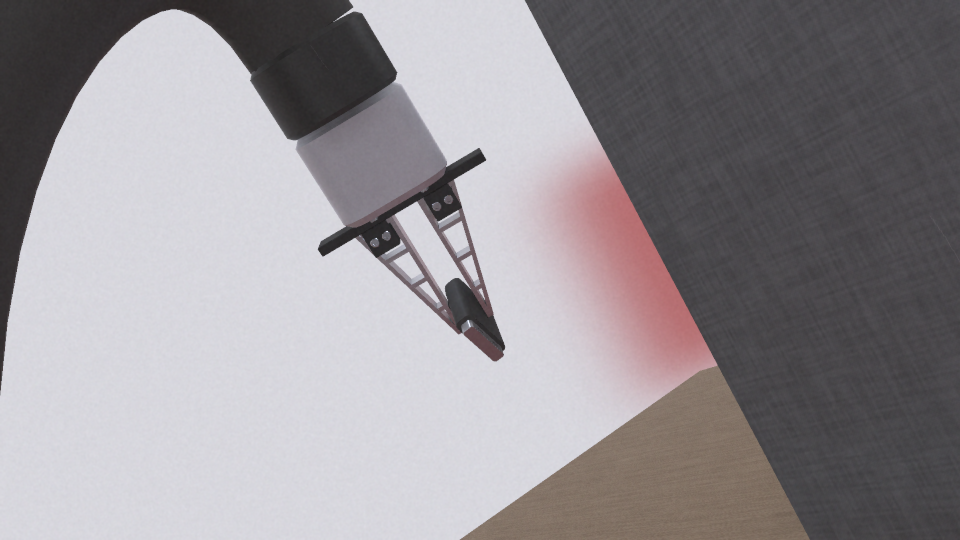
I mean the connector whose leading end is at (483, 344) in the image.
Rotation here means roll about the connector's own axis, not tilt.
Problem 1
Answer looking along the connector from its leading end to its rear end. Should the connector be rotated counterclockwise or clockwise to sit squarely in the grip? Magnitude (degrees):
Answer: 11.1° clockwise

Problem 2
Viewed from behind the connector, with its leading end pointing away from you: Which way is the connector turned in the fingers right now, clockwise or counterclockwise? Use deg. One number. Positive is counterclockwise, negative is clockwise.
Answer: -11.1

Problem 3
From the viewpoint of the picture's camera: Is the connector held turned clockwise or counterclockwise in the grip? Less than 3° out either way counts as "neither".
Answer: counterclockwise
